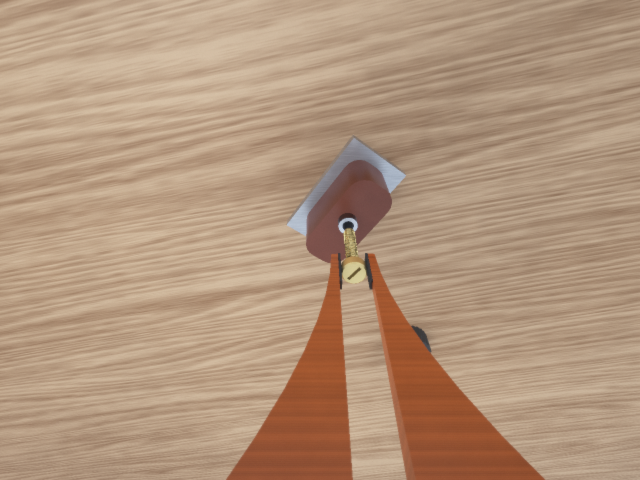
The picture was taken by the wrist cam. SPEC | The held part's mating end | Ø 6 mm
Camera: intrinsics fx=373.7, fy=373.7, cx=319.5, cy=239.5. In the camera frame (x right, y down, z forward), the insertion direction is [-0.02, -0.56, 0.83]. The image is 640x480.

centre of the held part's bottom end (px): x=349, y=232
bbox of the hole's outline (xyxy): [342, 221, 353, 231]
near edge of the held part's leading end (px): x=348, y=227
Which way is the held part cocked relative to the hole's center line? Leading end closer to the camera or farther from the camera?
farther
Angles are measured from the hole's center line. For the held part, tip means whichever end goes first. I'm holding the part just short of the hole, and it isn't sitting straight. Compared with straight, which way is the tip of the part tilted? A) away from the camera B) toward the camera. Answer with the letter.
A
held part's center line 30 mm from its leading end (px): x=353, y=263
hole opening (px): x=348, y=226
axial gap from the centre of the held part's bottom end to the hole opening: 6.6 mm
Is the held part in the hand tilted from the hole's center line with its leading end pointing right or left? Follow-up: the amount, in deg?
right, 1°
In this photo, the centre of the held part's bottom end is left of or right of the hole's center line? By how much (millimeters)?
0.0 mm
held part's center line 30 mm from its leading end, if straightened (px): x=354, y=268
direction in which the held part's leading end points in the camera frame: [0.01, -0.49, 0.87]
